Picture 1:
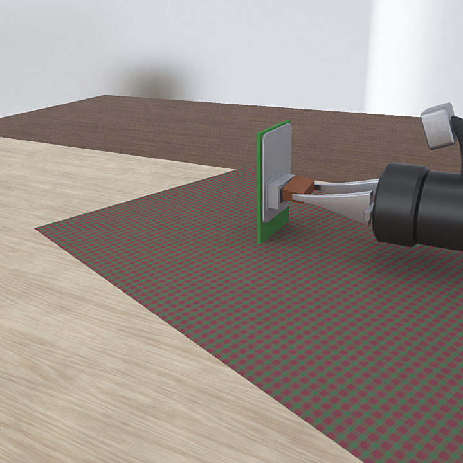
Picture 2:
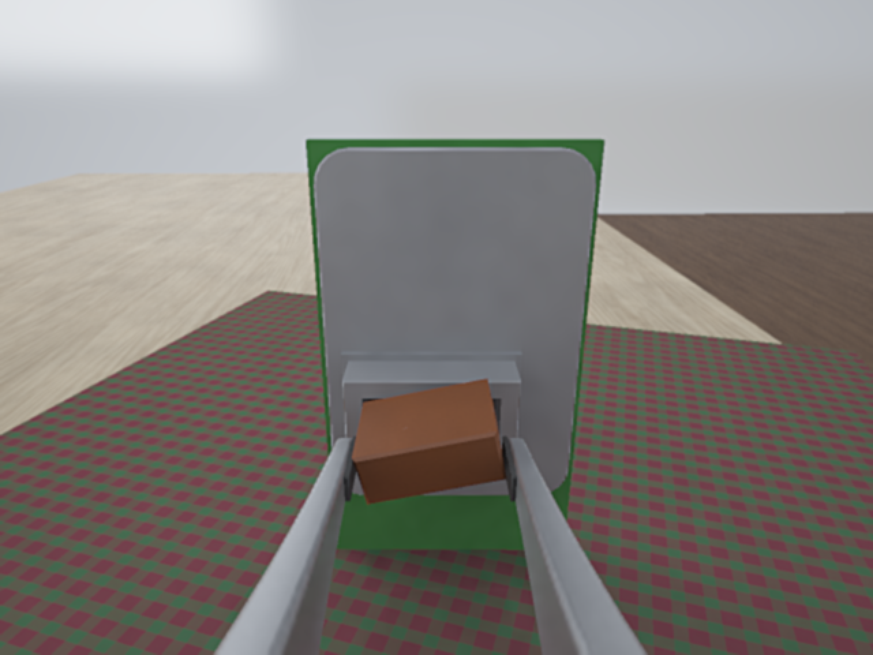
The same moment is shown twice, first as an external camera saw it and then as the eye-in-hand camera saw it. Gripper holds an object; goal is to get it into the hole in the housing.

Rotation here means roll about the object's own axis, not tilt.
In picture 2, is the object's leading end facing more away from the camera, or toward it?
Away
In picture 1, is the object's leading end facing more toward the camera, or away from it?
Away
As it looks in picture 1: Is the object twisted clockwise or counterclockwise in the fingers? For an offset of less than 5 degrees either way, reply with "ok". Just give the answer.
Counterclockwise
